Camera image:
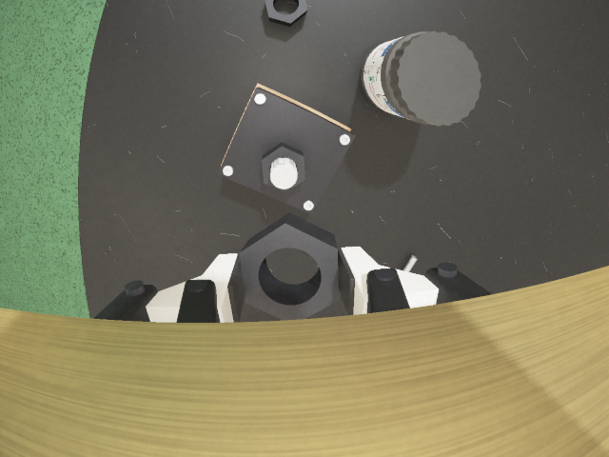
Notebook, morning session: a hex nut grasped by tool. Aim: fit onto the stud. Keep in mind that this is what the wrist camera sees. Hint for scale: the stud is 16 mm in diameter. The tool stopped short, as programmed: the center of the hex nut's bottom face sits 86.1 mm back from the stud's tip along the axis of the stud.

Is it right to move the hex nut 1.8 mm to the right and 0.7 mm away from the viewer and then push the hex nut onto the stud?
No. That move goes the wrong way. Tilt the hex nut's rear end 6° to the right and 13° away from the viewer, pivoting on its leading end. Shift the hex nut 1.8 mm to the left and 0.7 mm away from the viewer. Then push it straight on.
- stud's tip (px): (283, 176)
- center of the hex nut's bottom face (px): (293, 259)
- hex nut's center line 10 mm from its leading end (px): (290, 272)
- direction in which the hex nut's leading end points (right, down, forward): [0.03, -0.25, 0.97]
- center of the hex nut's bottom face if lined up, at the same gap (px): (287, 261)
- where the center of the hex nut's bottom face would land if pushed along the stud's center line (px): (287, 175)
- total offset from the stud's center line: 2.0 mm
